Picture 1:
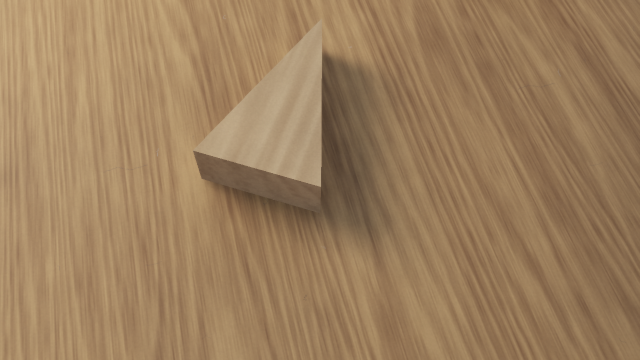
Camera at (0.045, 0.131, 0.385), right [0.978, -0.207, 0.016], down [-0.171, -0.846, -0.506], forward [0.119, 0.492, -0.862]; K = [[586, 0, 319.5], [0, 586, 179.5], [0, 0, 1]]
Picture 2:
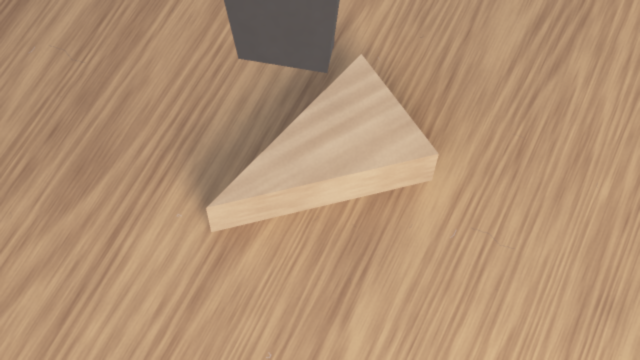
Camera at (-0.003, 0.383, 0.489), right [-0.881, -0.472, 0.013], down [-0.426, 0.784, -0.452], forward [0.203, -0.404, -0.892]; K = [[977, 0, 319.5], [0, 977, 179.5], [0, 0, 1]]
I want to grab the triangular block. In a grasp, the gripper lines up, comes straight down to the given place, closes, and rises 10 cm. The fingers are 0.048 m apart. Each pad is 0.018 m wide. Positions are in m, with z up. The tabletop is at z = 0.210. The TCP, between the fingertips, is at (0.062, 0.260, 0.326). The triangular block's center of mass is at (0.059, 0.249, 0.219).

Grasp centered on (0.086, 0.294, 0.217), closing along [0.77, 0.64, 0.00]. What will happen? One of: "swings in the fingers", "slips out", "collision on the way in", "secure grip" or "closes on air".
collision on the way in
